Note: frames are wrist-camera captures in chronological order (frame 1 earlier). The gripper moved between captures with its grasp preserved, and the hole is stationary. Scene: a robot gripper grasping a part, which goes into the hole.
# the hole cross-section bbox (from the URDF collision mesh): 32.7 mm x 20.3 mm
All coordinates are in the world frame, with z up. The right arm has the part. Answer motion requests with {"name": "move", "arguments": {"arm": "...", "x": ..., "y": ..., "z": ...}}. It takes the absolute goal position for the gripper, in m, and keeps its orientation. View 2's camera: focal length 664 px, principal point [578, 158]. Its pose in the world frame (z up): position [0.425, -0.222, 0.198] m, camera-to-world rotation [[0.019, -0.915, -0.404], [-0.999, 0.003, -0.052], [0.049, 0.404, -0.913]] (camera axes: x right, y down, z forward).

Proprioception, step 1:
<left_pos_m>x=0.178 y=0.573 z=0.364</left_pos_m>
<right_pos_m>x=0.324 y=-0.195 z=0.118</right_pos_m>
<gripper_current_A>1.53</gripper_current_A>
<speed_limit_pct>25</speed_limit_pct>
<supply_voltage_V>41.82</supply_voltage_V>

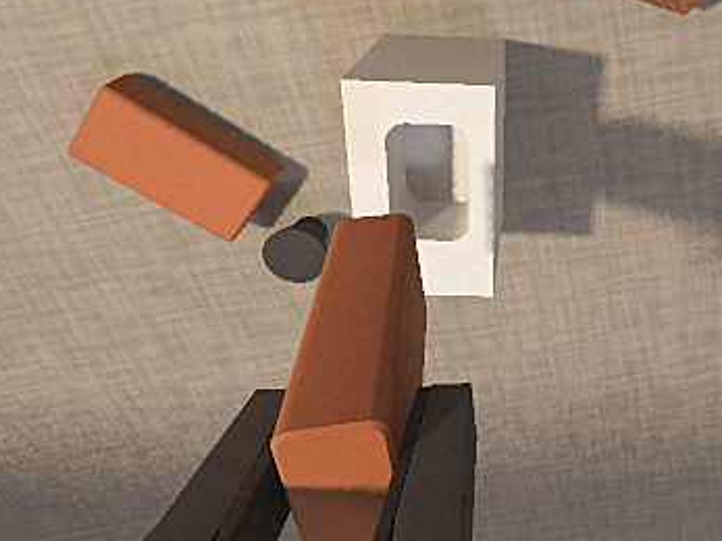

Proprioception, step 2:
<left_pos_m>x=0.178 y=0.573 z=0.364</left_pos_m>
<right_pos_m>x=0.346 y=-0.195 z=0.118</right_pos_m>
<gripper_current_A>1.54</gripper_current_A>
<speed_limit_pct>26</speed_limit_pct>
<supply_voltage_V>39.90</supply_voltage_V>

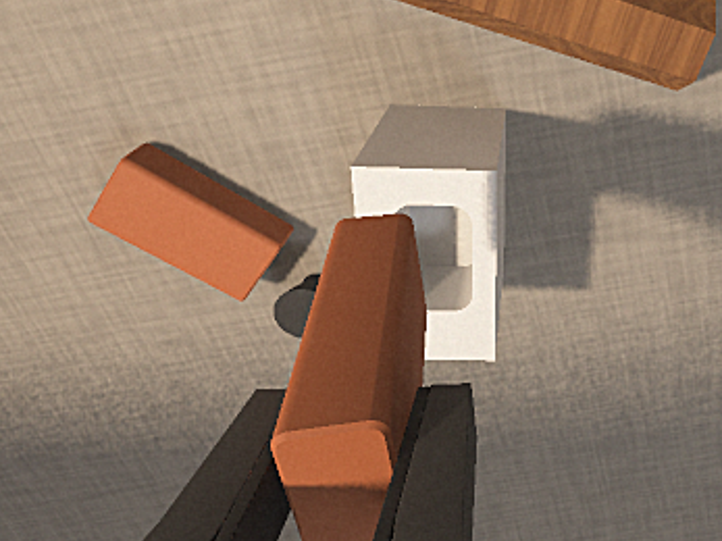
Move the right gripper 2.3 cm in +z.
{"name": "move", "arguments": {"arm": "right", "x": 0.346, "y": -0.195, "z": 0.141}}
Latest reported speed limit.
26%
